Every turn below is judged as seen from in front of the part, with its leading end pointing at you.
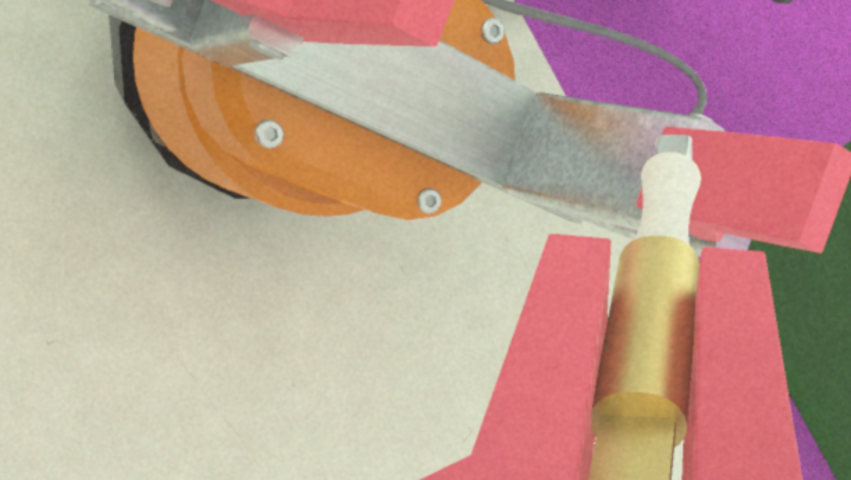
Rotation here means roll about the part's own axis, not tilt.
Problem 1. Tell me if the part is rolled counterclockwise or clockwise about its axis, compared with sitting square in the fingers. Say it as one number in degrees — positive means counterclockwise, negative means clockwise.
-6
